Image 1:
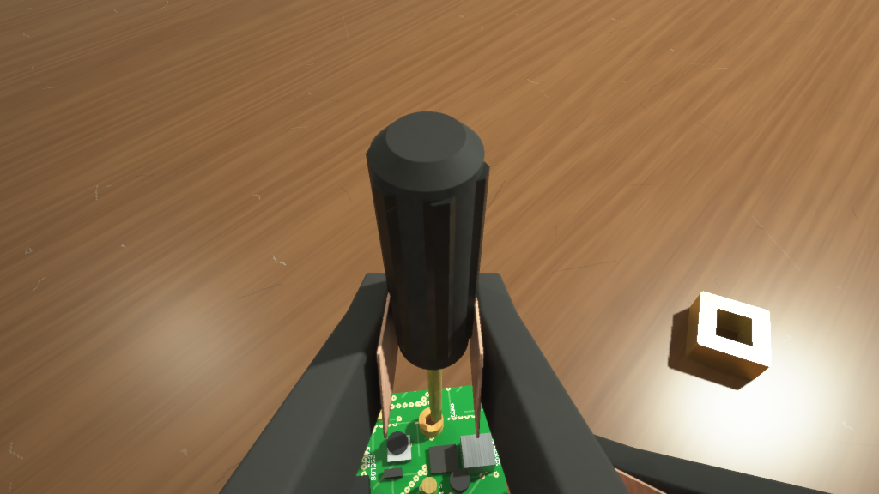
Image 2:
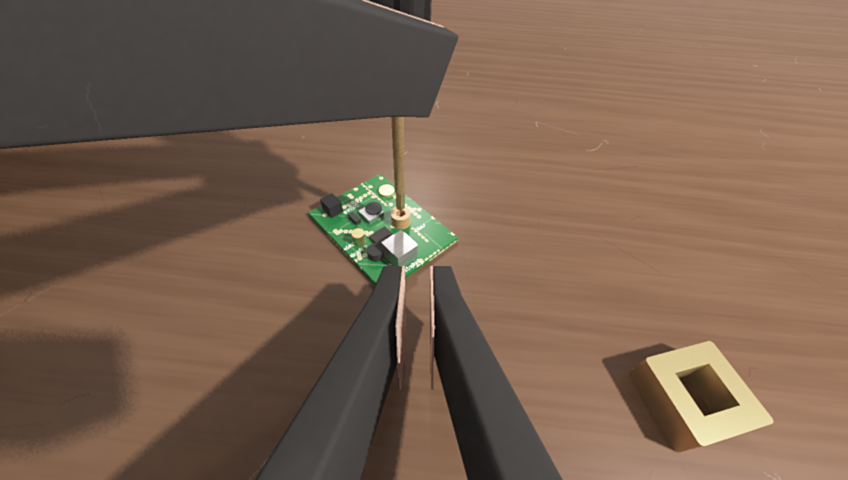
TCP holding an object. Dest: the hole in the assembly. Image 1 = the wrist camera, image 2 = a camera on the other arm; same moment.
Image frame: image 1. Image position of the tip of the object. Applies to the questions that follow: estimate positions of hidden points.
(436, 417)
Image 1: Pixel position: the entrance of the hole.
(431, 419)
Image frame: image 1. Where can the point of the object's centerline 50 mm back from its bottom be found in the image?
(433, 352)
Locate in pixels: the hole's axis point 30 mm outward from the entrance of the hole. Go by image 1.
(429, 386)
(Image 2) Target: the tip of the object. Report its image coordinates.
(400, 207)
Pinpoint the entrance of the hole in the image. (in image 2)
(400, 212)
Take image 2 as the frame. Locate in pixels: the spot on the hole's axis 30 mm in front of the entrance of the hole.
(398, 159)
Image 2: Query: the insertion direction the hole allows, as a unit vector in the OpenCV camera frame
[-0.03, 0.62, 0.78]
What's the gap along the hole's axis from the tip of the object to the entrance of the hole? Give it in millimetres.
5.8 mm
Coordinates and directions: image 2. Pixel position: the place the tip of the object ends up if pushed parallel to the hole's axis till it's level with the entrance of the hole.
(400, 216)
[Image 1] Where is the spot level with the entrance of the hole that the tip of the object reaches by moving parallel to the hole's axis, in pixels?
(436, 422)
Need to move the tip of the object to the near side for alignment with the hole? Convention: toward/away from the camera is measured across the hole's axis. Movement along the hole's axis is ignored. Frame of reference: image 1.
no
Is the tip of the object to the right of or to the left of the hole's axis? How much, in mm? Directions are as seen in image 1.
right, 1.8 mm
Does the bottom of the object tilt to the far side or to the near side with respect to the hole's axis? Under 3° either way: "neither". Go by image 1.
neither
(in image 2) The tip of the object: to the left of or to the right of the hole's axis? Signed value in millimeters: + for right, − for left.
0.0
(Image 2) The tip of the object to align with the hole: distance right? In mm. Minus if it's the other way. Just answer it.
0.0
